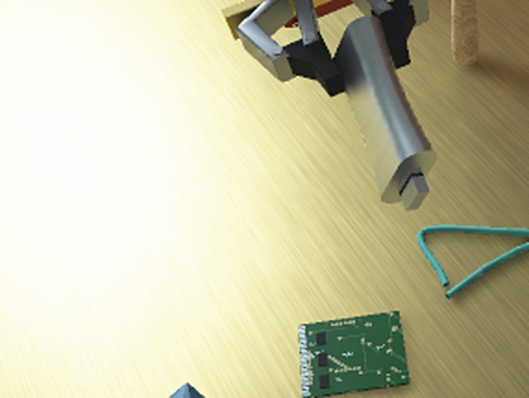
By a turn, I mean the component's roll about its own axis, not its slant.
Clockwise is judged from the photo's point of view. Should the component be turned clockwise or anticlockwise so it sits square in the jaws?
anticlockwise
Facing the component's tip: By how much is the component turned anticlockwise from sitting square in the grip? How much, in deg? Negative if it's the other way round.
-27
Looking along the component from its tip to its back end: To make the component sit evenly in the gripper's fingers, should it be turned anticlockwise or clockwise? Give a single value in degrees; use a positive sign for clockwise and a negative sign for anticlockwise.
-27
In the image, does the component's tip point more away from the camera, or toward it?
toward
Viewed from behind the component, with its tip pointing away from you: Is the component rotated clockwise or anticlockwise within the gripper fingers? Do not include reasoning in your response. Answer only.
anticlockwise
